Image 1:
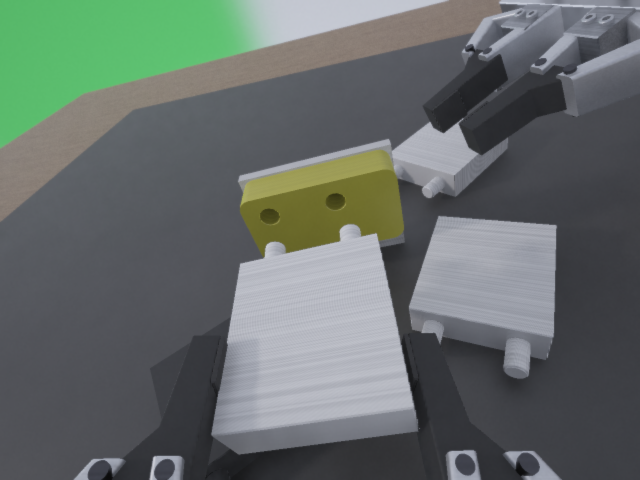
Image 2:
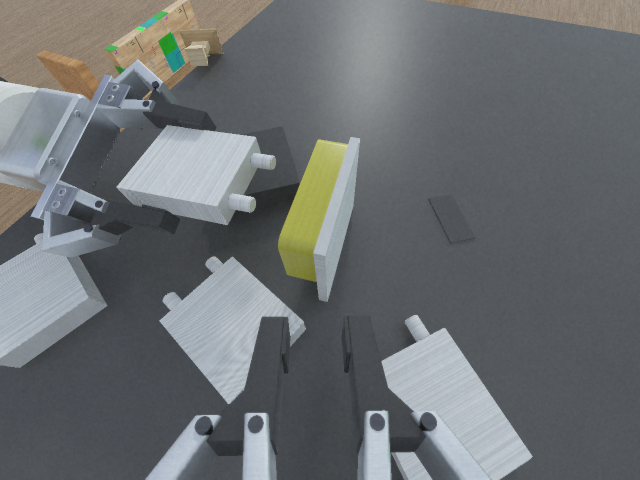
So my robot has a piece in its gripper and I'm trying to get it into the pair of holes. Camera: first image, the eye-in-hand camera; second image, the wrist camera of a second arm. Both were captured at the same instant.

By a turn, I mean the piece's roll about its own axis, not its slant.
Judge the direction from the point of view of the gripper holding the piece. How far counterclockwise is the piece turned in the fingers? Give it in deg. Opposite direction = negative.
+16

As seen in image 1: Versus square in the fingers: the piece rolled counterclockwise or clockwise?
counterclockwise

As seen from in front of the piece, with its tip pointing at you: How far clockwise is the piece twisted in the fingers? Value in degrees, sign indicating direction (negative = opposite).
+16

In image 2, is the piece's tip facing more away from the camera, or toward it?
toward

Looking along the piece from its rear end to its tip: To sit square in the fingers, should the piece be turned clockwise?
yes
